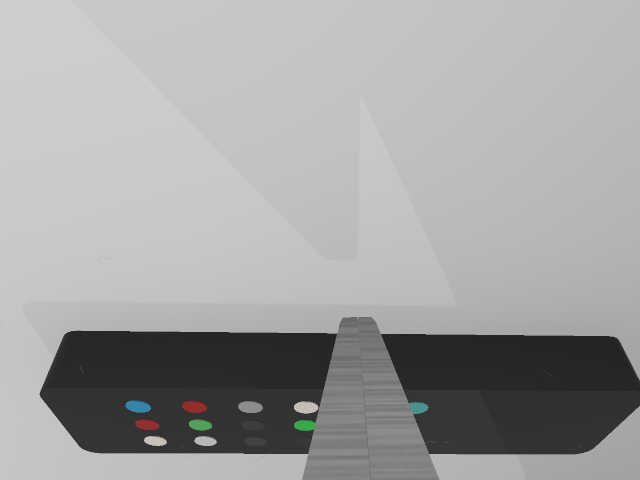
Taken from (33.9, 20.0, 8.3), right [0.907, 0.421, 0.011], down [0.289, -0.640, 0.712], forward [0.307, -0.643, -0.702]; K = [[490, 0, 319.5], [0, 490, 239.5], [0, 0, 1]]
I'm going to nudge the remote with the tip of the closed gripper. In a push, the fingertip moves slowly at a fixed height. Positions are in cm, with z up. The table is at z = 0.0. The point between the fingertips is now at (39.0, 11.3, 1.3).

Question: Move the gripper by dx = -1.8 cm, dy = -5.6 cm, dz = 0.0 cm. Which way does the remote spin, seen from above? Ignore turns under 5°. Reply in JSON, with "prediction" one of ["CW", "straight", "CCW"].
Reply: {"prediction": "CCW"}
